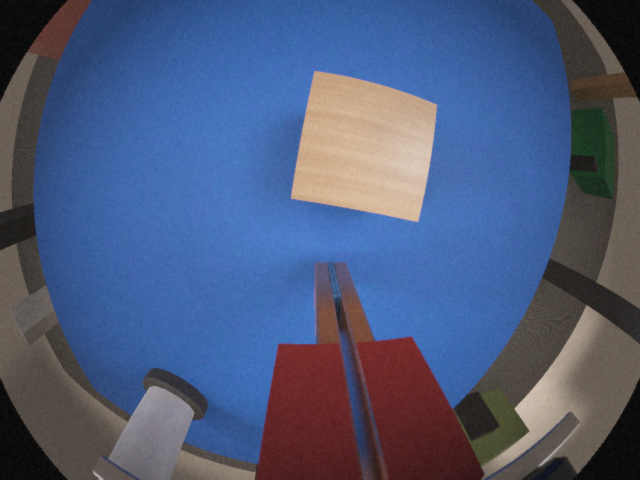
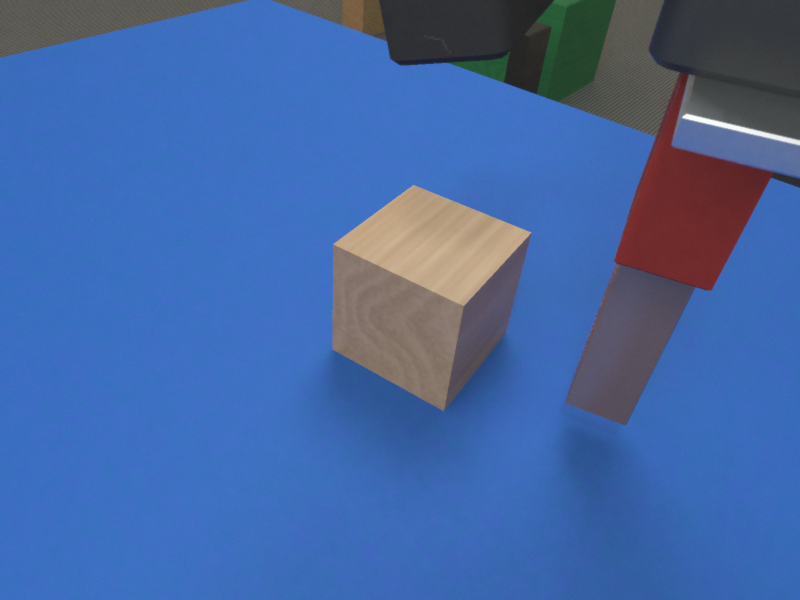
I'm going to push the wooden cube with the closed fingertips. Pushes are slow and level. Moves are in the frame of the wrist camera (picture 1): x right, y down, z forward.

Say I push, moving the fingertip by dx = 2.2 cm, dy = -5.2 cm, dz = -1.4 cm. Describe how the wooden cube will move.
It slides, and turns counterclockwise by about 15° (seen from above).

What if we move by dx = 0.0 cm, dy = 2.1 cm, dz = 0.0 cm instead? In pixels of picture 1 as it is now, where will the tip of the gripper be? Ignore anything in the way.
(329, 310)

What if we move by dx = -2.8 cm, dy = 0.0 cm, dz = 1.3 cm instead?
(286, 274)

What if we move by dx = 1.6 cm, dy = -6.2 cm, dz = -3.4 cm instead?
(367, 155)

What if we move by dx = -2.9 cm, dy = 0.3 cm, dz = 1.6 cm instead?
(285, 277)
